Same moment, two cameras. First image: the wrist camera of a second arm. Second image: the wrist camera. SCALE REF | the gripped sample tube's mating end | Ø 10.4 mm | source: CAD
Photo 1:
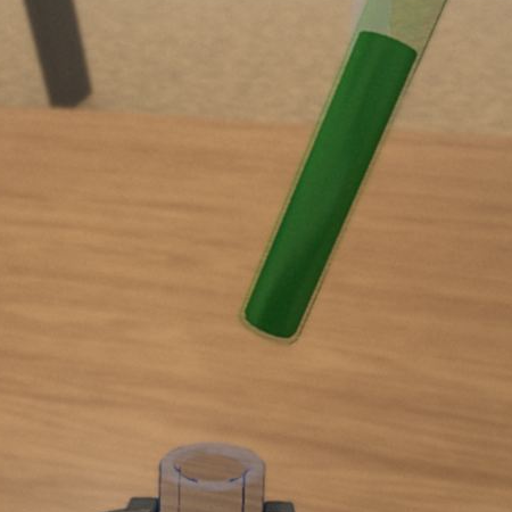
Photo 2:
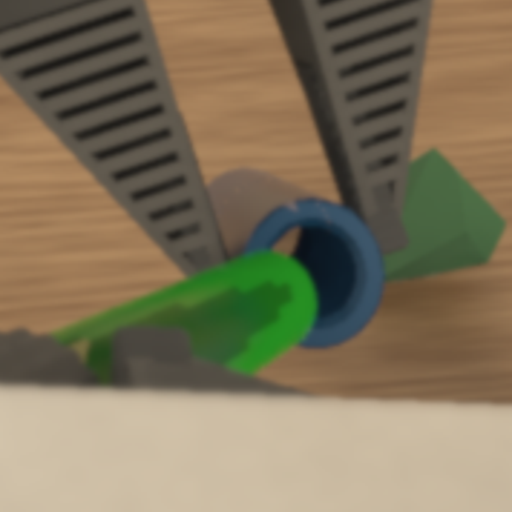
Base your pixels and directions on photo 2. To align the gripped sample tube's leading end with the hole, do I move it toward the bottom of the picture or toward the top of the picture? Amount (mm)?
0 mm
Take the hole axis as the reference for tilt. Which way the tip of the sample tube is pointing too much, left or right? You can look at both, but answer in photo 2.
It points too much to the right.
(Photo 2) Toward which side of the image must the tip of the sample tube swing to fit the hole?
Left
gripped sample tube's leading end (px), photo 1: (266, 330)
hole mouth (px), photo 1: (212, 462)
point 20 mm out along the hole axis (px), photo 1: (215, 344)
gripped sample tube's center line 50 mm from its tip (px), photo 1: (399, 17)
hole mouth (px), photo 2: (313, 273)
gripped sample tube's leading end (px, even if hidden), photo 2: (270, 299)
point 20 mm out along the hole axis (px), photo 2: (342, 295)
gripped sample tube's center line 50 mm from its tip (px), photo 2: (119, 380)
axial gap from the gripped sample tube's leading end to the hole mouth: 23 mm
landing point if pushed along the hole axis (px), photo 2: (245, 273)
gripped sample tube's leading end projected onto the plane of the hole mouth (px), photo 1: (261, 471)
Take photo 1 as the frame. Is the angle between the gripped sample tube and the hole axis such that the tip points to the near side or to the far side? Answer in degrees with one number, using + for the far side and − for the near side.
7
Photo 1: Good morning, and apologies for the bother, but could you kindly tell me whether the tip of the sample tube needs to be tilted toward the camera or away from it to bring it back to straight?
Toward
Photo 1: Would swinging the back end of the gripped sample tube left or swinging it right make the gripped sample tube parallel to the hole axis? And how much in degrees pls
left, 20°
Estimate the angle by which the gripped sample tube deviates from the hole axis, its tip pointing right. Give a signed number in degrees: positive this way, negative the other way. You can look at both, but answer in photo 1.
-20
